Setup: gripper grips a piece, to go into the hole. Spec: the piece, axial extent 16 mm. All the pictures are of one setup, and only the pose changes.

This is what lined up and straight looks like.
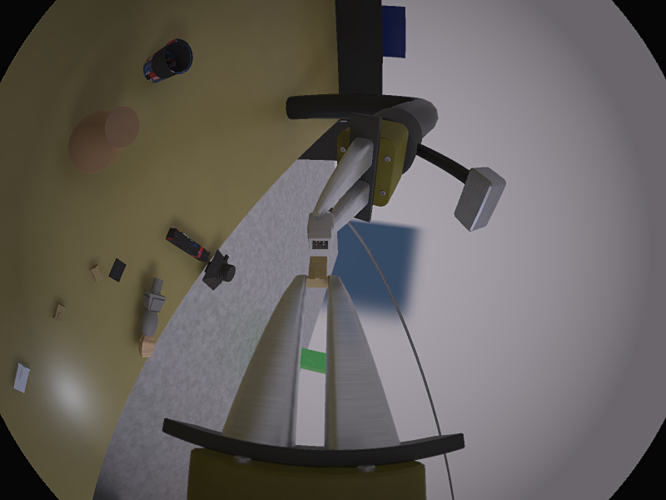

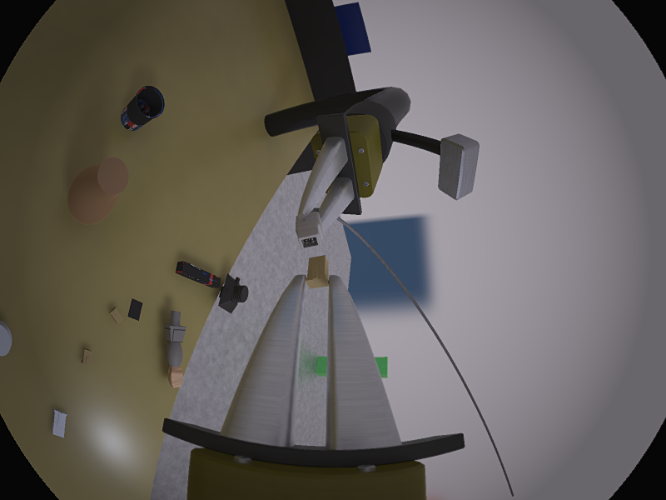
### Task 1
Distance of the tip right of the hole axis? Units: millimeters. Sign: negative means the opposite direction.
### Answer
5

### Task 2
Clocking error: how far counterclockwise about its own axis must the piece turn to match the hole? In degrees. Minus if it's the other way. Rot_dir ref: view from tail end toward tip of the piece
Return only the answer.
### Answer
-5

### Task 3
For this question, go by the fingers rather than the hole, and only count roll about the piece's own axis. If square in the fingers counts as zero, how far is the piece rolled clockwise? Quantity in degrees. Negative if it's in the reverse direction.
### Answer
-16

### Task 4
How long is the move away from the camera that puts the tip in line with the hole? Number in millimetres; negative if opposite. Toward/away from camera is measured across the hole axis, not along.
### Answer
4

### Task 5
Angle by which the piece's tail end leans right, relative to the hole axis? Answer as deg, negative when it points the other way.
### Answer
-6
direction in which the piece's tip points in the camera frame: [0.01, -0.70, 0.71]
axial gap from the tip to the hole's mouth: 19 mm

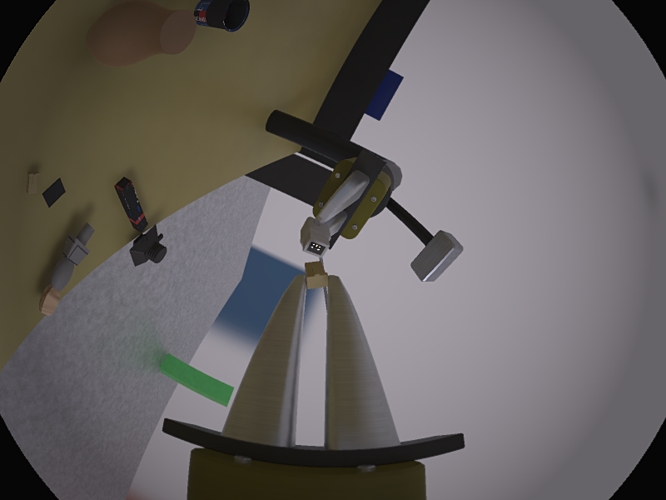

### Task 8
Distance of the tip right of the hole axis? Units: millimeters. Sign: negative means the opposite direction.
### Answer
-2

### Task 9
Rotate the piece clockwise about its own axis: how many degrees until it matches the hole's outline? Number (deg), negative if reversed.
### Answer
29

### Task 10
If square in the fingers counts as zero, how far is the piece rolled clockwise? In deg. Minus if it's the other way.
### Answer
-2

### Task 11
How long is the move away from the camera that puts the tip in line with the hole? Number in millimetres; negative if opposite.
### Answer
-4

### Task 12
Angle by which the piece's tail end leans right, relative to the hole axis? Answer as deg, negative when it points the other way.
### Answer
7
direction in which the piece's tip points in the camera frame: [-0.22, -0.41, 0.89]
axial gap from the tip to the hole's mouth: 11 mm

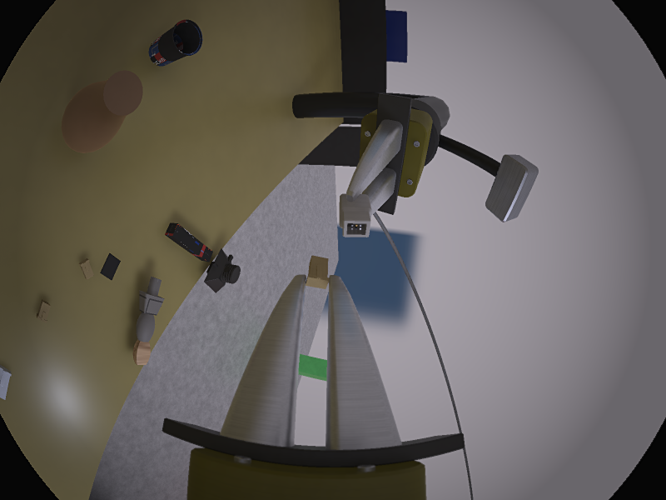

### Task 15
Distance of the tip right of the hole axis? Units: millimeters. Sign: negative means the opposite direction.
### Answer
-19

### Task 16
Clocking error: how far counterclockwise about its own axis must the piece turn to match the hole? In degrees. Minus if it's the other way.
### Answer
15

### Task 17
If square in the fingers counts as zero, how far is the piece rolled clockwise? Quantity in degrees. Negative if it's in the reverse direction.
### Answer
15

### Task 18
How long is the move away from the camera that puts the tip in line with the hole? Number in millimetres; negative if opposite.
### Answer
-21

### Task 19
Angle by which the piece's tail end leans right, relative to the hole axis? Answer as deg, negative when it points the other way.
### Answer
0
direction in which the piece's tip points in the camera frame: [0.01, -0.68, 0.73]
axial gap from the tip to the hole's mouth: 0 mm

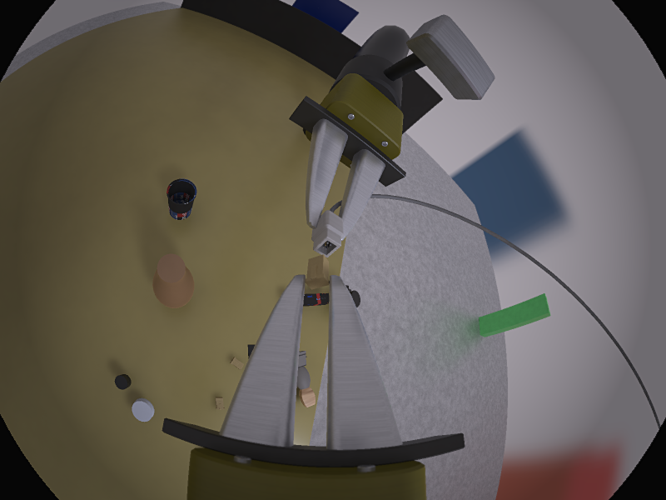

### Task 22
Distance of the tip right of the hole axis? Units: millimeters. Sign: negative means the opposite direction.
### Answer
-4

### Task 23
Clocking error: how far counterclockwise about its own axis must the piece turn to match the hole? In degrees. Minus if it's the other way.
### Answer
26

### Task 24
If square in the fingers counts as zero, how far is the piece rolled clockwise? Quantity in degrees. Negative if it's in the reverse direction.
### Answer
-26

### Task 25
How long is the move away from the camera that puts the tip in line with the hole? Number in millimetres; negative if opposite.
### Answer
-3

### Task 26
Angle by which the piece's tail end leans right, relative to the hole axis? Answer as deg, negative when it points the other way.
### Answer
0
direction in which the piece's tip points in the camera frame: [0.01, -0.70, 0.71]
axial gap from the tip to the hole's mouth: 6 mm

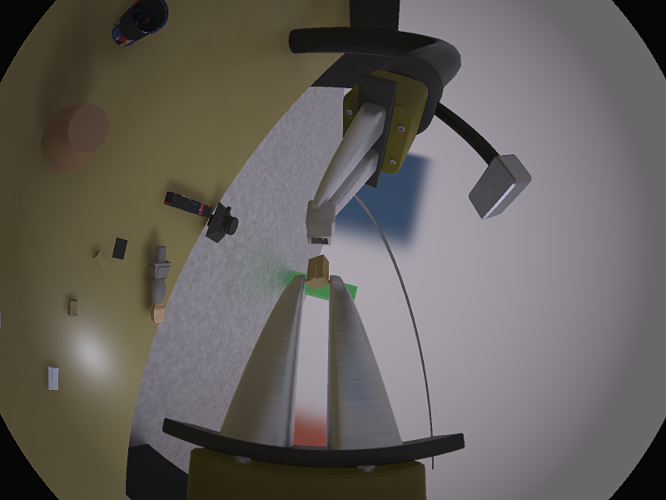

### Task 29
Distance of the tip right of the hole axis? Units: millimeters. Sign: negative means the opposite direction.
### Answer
1

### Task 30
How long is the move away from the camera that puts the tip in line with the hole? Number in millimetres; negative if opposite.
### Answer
-4

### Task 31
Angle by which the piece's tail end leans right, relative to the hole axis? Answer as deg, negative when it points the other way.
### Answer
0
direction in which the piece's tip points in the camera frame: [0.01, -0.70, 0.71]
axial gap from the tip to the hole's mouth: 9 mm

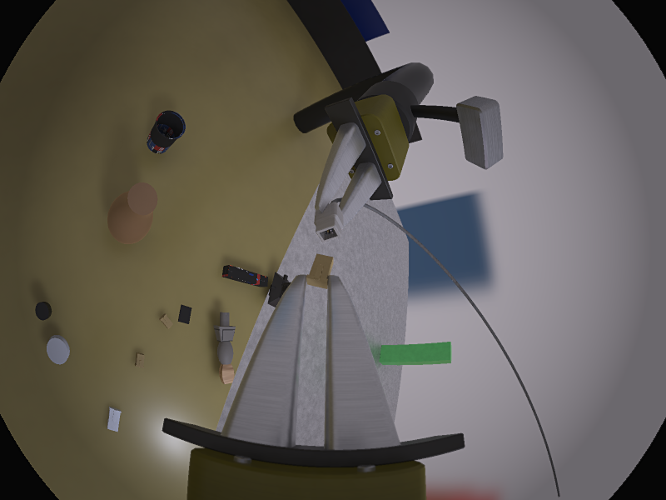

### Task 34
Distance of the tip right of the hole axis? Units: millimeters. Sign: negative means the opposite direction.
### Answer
-1

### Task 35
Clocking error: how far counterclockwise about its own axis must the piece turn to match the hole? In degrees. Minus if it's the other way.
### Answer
26

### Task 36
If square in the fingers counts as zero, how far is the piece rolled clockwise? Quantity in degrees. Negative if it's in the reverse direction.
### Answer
0

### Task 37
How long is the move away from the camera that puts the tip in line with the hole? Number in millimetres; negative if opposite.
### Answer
1

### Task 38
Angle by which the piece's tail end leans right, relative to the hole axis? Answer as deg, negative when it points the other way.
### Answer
-13
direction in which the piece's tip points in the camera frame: [0.24, -0.77, 0.59]
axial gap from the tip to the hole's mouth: 21 mm

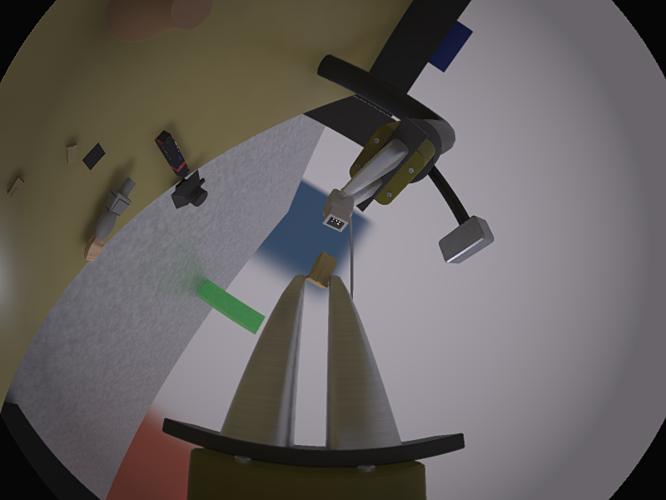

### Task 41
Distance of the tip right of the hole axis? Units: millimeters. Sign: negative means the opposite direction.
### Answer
0

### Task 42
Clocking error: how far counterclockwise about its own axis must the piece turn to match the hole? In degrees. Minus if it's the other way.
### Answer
4

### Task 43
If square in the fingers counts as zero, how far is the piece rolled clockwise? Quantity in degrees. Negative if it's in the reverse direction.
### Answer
27

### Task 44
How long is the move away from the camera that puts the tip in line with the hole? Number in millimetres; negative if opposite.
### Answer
0

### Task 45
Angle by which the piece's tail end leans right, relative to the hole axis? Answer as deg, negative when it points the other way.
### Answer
-14
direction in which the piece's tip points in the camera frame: [0.40, -0.82, 0.40]
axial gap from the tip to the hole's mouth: 25 mm
